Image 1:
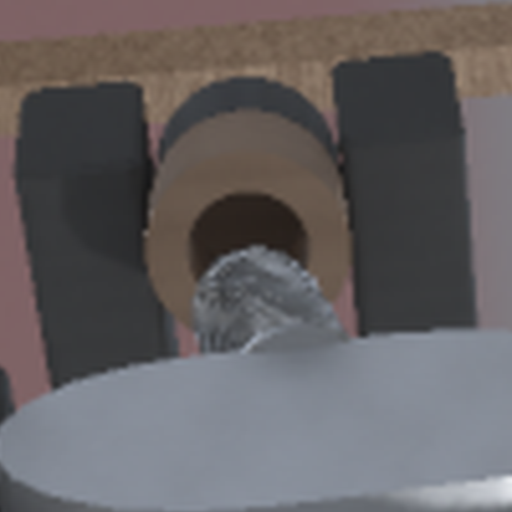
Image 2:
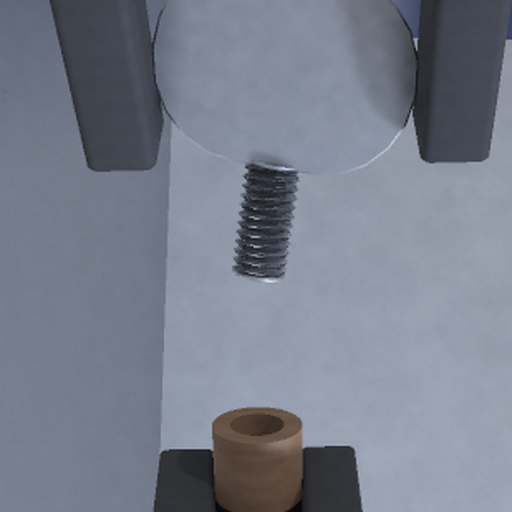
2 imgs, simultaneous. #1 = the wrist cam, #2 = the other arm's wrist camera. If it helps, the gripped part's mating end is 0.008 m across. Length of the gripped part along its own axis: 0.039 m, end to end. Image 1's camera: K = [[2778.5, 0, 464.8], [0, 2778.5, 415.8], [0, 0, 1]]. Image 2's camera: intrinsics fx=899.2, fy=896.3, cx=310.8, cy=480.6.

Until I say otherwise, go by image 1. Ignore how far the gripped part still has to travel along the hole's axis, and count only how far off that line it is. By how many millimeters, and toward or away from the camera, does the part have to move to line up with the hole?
3 mm away from the camera.

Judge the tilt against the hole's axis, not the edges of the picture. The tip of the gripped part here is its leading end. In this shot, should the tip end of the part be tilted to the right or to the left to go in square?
It should be tilted to the right.

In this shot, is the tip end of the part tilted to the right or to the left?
It's tilted to the left.

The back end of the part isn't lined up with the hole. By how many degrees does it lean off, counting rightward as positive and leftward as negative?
+9°
